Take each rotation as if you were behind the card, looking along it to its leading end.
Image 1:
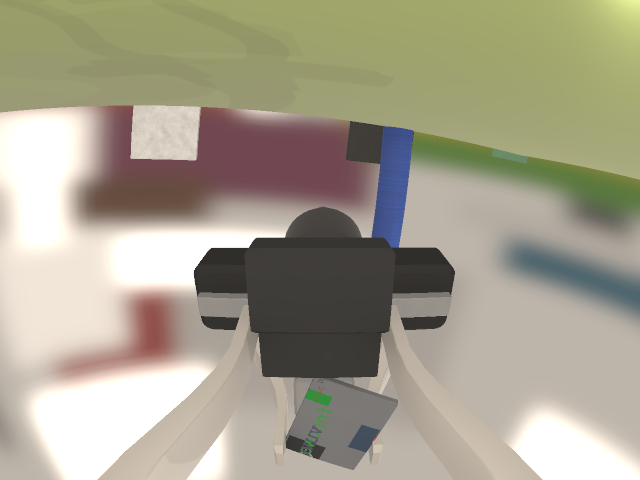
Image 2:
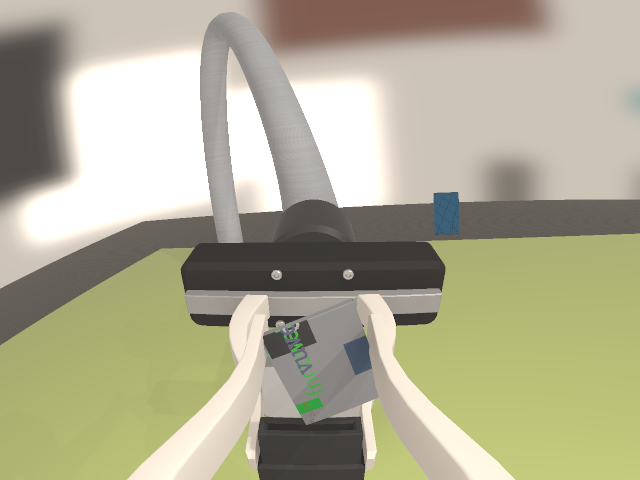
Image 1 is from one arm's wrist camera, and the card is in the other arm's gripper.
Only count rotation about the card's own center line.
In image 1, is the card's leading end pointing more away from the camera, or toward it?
Toward

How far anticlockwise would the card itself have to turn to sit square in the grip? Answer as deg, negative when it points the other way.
-9

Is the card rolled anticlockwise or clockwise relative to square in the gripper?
Anticlockwise
